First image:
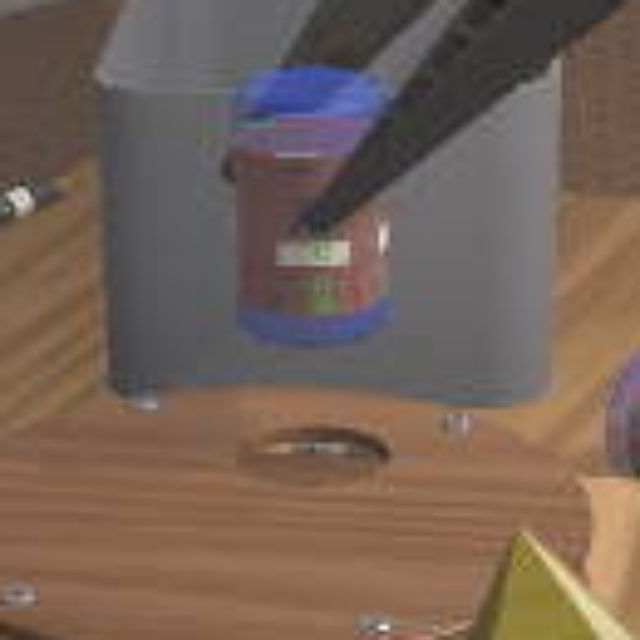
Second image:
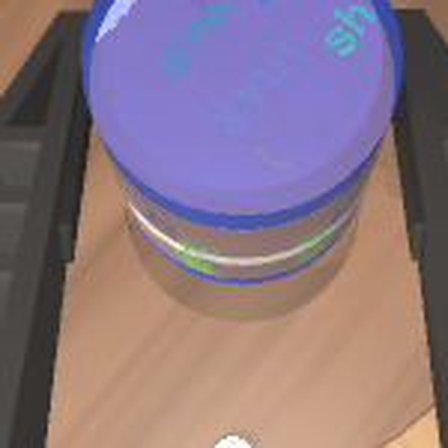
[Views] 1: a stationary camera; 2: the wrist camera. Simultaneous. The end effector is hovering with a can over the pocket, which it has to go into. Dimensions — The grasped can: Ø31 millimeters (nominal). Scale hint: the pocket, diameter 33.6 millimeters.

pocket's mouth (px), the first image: [311, 455]
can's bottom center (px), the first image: [312, 325]
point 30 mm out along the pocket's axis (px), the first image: [310, 321]
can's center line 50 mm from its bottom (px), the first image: [309, 86]
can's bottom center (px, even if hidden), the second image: [242, 163]
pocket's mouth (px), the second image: [243, 204]
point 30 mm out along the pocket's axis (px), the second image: [242, 159]
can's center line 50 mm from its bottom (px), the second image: [241, 51]
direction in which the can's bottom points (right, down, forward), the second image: [0.00, 0.30, 0.95]
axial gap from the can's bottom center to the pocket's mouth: 28.9 mm
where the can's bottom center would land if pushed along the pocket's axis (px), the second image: [242, 206]
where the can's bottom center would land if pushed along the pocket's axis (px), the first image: [313, 455]
